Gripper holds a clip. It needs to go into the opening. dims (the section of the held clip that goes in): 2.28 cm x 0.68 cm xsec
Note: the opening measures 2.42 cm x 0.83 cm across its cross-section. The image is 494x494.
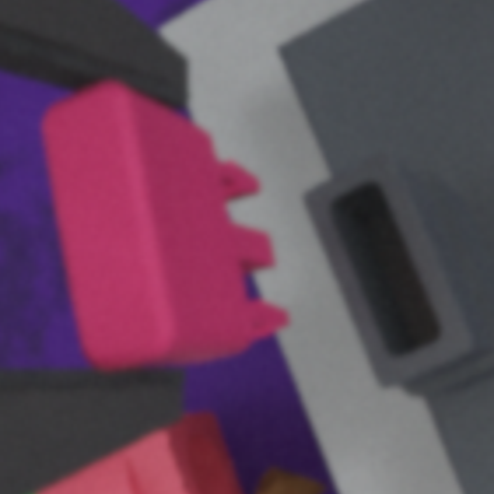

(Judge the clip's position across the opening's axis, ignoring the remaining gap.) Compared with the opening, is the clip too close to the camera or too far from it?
Too far
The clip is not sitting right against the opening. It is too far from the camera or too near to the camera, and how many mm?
Too far from the camera, by 15.6 mm.
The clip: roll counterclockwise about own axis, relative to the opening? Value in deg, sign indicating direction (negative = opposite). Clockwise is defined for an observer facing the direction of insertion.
-10.5
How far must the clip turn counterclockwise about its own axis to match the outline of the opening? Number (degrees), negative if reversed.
+10.5
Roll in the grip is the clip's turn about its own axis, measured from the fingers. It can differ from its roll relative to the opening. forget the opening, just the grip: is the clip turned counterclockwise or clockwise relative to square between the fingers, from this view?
counterclockwise
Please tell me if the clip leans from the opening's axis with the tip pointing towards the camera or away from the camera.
Away
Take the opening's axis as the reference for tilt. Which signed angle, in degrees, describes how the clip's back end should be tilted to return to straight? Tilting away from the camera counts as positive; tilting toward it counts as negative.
+4.6°
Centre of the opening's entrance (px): (384, 268)
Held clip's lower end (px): (250, 256)
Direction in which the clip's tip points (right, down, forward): [0.26, -0.03, 0.97]
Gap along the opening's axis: 8.7 mm
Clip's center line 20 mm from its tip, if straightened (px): (178, 238)
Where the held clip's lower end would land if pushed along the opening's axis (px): (276, 263)
